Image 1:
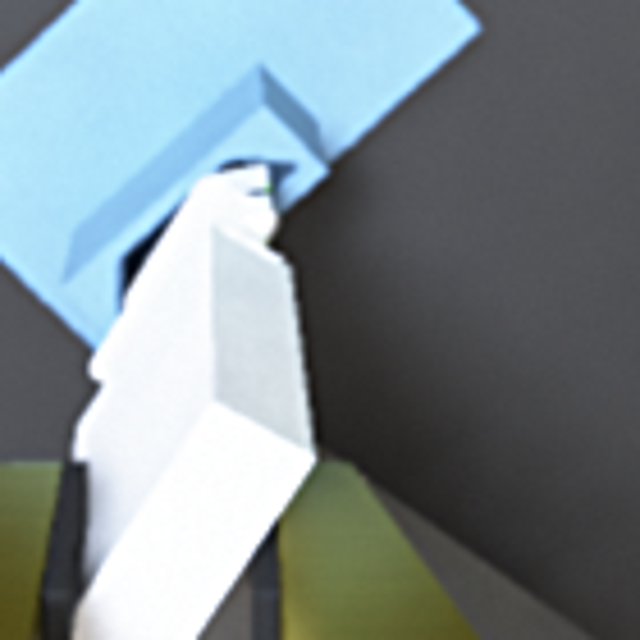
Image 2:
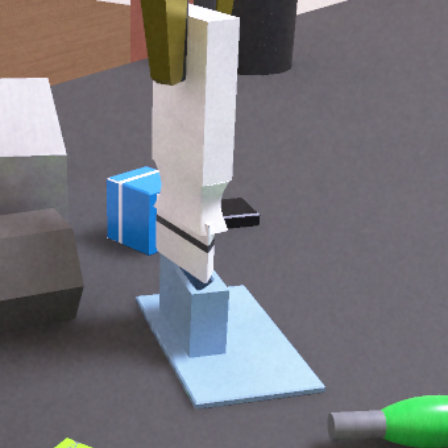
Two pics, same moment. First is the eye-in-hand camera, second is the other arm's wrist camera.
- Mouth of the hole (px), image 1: [193, 230]
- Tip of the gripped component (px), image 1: [184, 247]
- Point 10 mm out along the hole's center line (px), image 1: [192, 261]
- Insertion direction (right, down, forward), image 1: [-0.01, -0.27, 0.96]
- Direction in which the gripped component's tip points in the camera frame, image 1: [-0.02, -0.27, 0.96]
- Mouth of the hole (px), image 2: [193, 268]
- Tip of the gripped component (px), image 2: [188, 264]
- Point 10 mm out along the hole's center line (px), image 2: [194, 235]
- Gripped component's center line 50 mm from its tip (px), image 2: [193, 87]
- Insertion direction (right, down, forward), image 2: [-0.01, 0.88, 0.48]
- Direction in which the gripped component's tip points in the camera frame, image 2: [0.00, 0.88, 0.48]
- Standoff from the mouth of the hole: 0 mm
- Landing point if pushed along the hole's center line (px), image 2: [188, 265]
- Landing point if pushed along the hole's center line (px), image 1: [184, 247]

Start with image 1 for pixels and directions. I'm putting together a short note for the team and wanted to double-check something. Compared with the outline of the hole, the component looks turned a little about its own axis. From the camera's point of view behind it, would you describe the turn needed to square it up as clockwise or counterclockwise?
Clockwise

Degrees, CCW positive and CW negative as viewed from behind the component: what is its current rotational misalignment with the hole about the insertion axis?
16°

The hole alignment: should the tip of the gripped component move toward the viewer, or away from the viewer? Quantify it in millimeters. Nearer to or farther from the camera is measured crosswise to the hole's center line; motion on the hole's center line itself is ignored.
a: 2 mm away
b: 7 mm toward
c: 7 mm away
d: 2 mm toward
d
